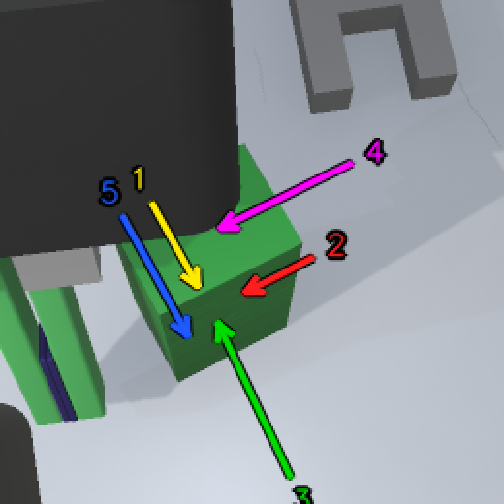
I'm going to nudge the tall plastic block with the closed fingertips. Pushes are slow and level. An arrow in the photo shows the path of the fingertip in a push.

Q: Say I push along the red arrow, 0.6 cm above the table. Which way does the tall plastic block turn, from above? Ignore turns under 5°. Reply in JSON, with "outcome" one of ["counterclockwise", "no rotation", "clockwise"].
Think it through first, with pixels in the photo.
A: The push goes from (312, 258) to (245, 291).
In the photo, it goes mostly left.
The center of mass is at (207, 277). Projected to the push's height, it's at (210, 309).
The push's line passes through the center of mass.
Pushing left, through the center of mass, slides it with almost no turn.
Answer: {"outcome": "no rotation"}
